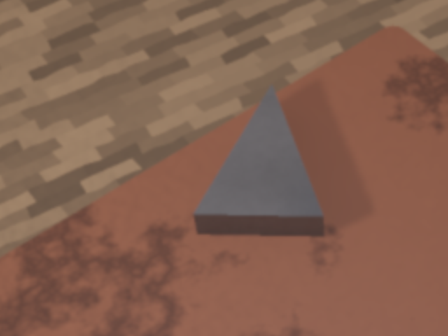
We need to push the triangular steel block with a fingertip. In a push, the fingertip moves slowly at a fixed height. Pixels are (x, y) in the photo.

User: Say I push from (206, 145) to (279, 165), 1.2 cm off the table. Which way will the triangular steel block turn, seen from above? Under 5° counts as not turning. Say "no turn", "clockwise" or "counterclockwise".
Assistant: clockwise
